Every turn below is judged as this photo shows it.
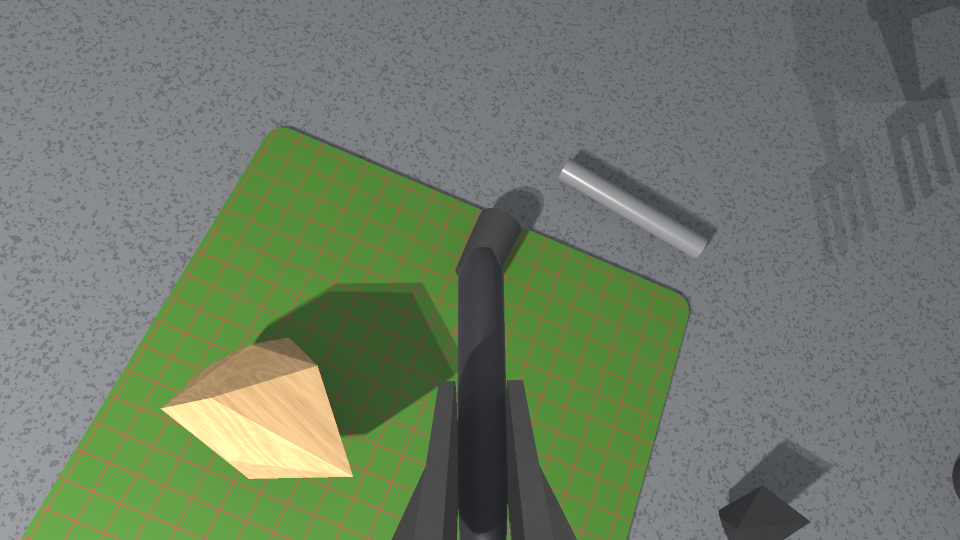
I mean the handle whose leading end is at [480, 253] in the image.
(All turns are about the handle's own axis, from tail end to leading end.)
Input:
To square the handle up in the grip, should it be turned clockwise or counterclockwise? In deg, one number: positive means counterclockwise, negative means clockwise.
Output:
27
